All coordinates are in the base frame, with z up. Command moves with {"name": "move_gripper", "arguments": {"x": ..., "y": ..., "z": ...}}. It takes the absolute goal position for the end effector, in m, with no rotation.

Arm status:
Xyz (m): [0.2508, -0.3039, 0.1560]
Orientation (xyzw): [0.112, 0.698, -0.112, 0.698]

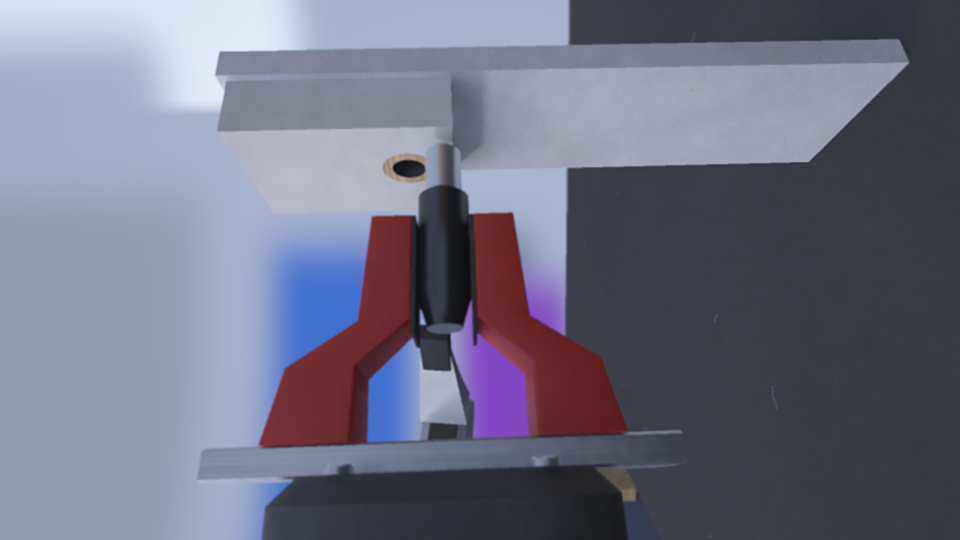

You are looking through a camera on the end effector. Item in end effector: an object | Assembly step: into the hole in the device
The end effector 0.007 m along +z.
{"name": "move_gripper", "arguments": {"x": 0.2508, "y": -0.3039, "z": 0.1630}}
